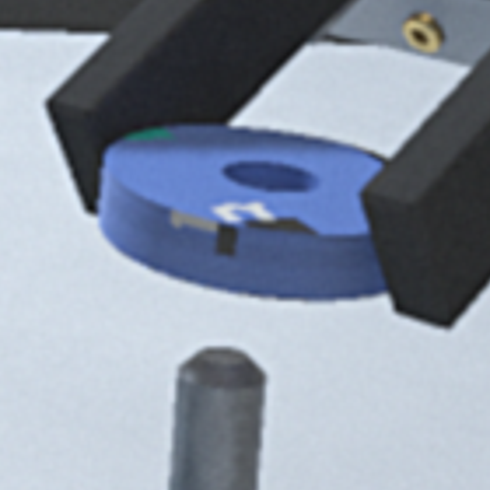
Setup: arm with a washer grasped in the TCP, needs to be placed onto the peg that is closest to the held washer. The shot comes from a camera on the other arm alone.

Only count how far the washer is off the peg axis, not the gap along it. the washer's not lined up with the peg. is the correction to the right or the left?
to the left
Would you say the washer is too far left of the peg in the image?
No
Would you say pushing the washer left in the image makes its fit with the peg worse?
No
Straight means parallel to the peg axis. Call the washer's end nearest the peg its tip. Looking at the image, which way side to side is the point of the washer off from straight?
Left
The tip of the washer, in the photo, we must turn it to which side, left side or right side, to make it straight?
right
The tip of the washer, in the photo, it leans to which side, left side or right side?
left
